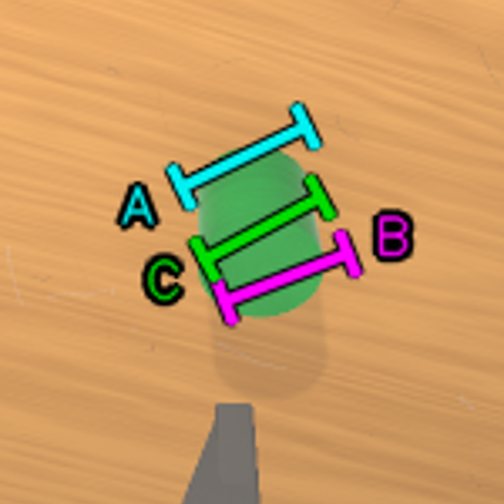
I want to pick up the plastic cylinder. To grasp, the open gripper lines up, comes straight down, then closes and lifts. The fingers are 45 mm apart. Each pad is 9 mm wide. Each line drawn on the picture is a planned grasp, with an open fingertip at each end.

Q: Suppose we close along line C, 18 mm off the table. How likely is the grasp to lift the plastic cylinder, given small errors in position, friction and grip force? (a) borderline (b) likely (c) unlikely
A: b
